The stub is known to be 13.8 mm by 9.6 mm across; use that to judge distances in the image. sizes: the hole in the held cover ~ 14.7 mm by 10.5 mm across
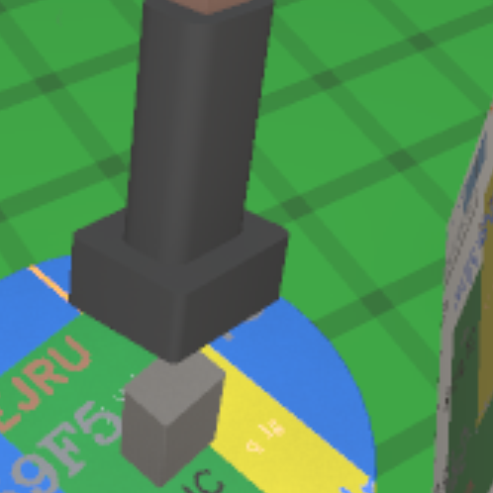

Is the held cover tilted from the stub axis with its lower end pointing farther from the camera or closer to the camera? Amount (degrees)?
20 degrees closer
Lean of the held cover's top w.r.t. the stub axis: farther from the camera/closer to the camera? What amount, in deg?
20 degrees farther
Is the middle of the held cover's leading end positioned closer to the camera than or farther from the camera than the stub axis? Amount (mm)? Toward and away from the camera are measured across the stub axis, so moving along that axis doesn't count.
1.4 mm closer
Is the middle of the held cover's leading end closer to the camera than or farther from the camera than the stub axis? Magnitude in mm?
1.4 mm closer
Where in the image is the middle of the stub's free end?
(175, 380)
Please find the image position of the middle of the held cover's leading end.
(175, 300)
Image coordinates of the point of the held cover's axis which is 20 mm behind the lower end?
(190, 175)
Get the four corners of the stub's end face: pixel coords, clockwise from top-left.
(121, 388), (183, 336), (227, 373), (166, 427)
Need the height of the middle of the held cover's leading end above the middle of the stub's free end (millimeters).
23.0
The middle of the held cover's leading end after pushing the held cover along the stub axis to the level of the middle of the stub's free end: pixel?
(167, 387)
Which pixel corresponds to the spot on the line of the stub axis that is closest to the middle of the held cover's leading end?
(184, 293)
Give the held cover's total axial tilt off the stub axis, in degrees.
20
